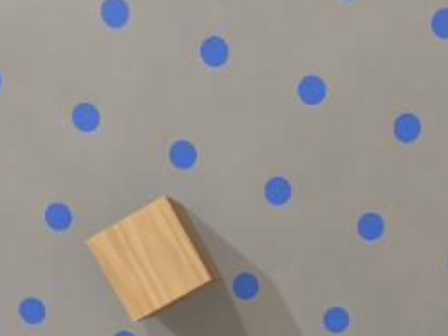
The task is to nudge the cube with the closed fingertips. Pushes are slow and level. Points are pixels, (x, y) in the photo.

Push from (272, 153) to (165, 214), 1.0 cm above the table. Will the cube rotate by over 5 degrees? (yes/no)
yes
